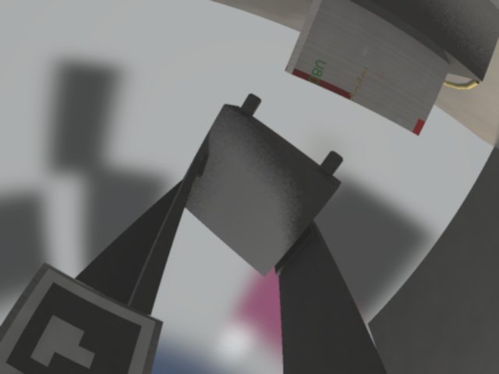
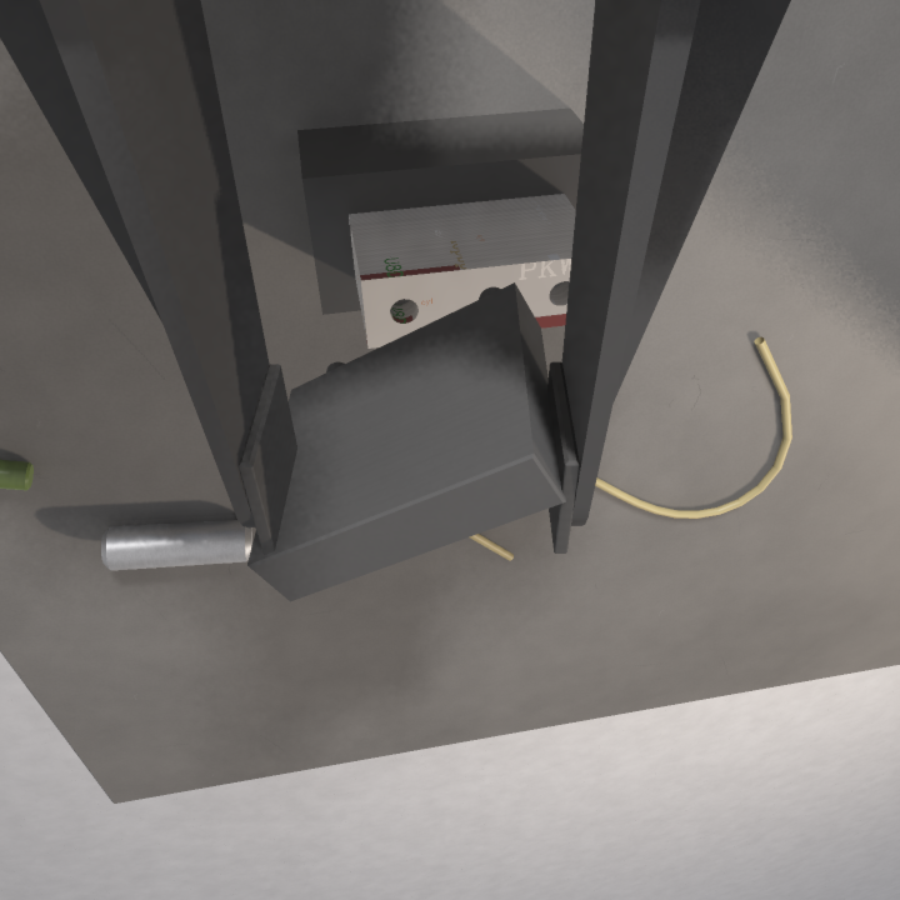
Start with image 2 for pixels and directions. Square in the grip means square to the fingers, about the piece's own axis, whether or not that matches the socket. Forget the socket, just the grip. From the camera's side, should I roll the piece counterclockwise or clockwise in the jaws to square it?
clockwise
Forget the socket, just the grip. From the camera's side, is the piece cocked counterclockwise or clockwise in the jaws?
counterclockwise
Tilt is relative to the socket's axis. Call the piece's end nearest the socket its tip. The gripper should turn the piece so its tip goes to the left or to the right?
So the tip goes to the left.
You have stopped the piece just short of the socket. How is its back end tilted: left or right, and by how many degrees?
Left, 10°
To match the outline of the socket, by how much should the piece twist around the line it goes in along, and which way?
Clockwise, 29°.
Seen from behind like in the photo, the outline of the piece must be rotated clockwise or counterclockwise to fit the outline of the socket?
clockwise
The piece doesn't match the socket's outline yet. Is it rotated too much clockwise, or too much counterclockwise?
It's rotated too much counterclockwise.
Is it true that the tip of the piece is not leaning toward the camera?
Yes
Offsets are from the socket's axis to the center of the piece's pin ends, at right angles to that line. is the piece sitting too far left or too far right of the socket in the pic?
too far left
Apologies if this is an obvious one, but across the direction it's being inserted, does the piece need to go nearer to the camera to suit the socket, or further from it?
further
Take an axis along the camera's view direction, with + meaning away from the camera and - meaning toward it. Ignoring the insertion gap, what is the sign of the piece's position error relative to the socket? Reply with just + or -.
-
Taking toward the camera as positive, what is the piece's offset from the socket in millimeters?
8.2 mm
